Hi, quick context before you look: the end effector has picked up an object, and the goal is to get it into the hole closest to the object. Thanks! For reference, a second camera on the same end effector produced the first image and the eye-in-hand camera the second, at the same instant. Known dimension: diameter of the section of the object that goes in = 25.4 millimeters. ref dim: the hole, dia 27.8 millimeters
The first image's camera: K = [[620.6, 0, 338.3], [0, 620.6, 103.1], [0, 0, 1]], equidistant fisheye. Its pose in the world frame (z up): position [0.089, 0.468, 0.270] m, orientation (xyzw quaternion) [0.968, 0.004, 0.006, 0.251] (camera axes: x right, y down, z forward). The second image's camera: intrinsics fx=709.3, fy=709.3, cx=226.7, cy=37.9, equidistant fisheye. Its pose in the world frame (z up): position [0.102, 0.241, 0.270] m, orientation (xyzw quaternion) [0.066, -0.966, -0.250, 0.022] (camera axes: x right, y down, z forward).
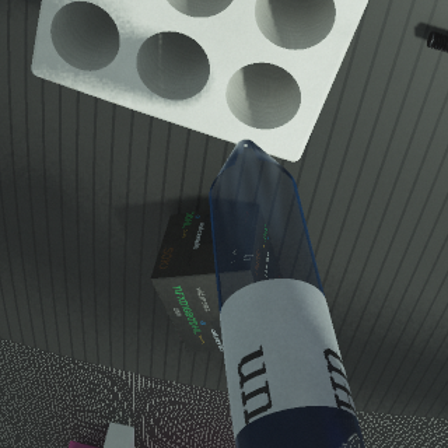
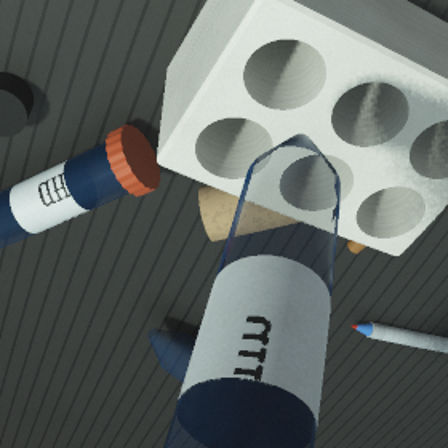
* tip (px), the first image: (245, 147)
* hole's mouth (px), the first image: (263, 96)
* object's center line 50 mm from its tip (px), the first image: (265, 265)
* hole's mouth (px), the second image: (285, 75)
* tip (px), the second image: (301, 142)
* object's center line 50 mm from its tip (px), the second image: (280, 253)
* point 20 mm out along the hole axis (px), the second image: (290, 110)
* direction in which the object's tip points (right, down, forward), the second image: [0.18, -0.39, 0.90]
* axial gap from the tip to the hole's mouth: 34.9 mm
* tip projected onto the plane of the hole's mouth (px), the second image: (290, 78)
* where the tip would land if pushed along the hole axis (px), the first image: (257, 94)
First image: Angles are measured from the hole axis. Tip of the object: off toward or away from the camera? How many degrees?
Toward, 2°
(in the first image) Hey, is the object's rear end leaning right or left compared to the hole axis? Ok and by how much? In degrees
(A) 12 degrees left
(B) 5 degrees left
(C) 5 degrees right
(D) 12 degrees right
D
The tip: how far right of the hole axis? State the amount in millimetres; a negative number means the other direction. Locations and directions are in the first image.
-2.3
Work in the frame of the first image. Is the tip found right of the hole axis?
no
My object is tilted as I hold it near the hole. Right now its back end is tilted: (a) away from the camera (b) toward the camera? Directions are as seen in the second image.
b
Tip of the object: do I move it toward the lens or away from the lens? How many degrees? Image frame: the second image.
Toward the lens, 8°
